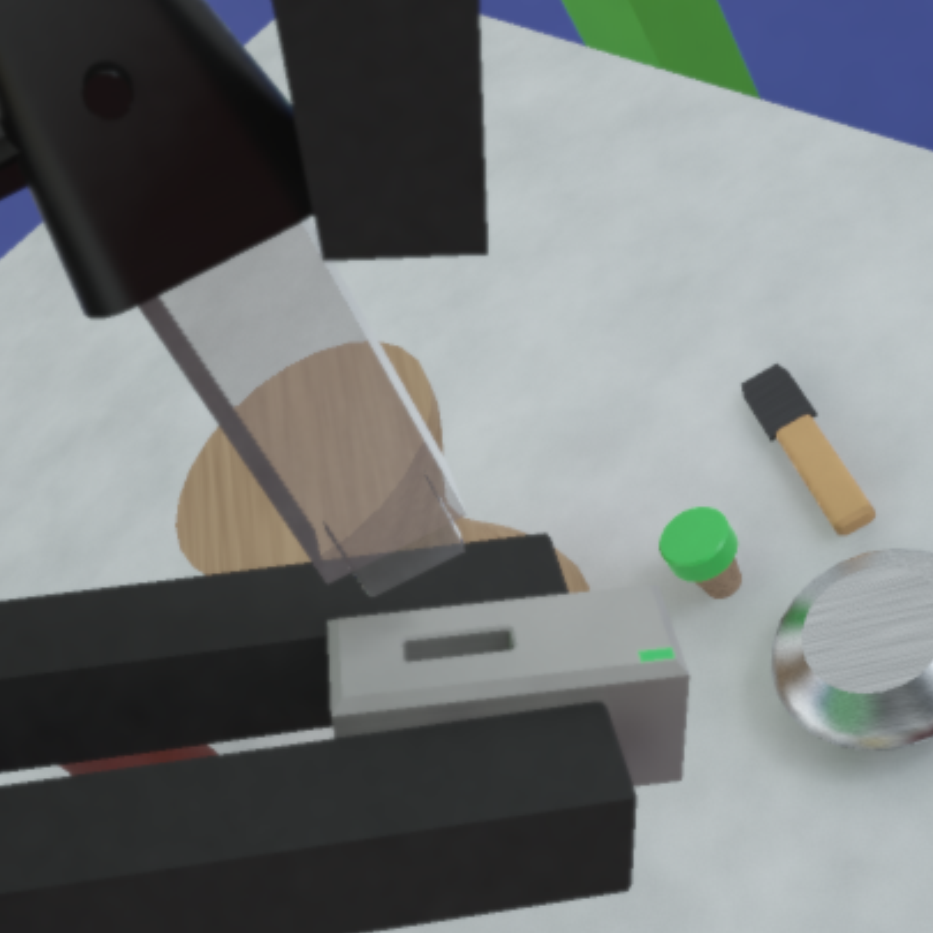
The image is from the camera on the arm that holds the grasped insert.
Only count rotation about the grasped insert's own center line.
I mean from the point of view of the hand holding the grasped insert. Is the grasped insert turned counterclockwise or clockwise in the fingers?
Counterclockwise
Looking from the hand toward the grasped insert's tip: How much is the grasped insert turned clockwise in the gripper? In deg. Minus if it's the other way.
-13
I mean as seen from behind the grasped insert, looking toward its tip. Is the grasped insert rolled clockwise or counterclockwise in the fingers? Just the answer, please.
Counterclockwise
